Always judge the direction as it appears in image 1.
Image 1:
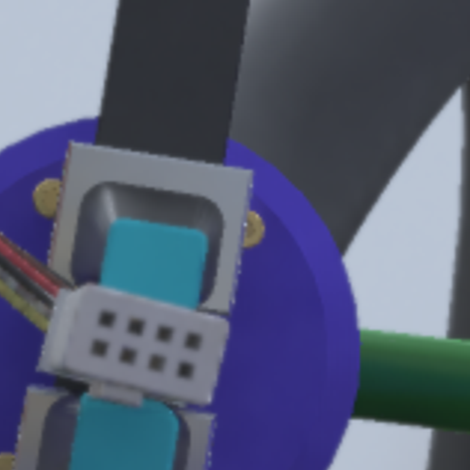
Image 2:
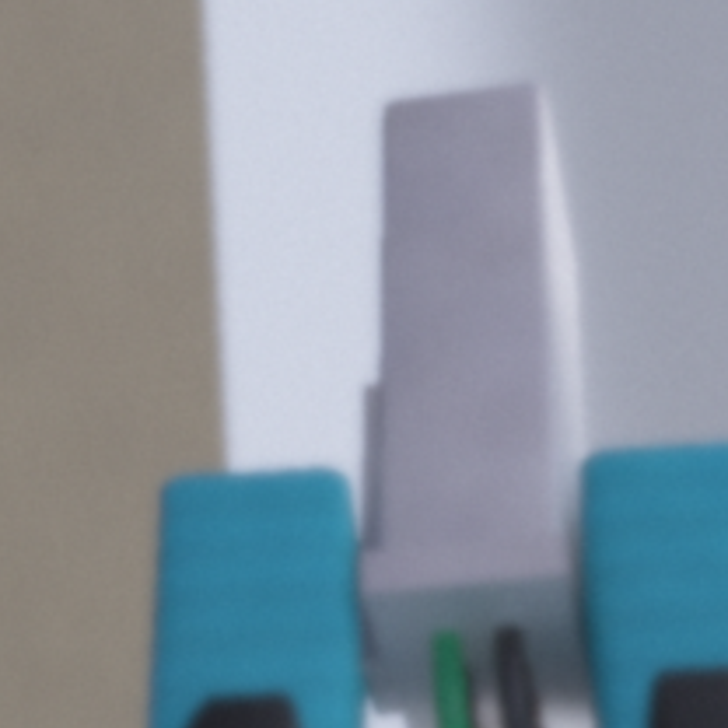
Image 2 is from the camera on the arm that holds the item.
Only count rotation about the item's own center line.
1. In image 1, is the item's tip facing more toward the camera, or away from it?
toward

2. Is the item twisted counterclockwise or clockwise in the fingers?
clockwise
